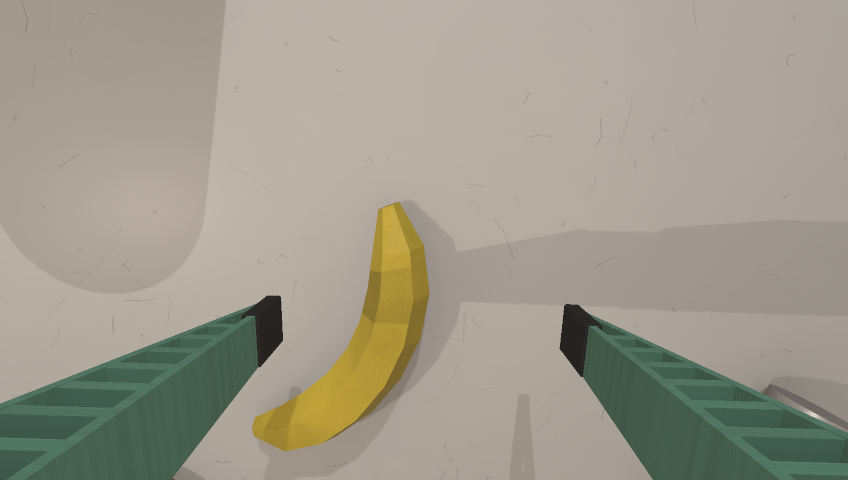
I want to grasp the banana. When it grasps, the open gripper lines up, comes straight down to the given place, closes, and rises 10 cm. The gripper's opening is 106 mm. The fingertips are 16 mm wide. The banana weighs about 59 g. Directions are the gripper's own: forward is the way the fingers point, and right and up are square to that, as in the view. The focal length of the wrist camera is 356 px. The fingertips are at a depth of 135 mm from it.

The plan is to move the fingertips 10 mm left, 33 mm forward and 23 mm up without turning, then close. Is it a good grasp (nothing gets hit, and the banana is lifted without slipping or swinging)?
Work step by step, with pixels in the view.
Open fingertips: (287, 241) and (518, 248)
Their height above the table: 6 mm
Way in: clear.
The fingers overlap it by 15 mm from their tips.
Width at the pads: 24 mm
Once gripped, the pads press on it about 5° from head-on.
Weight: about 59 g
Center of mass: (360, 355), 55 mm horizontally from the middle of where it's gripped
The pads can hold that.
Answer: Yes.
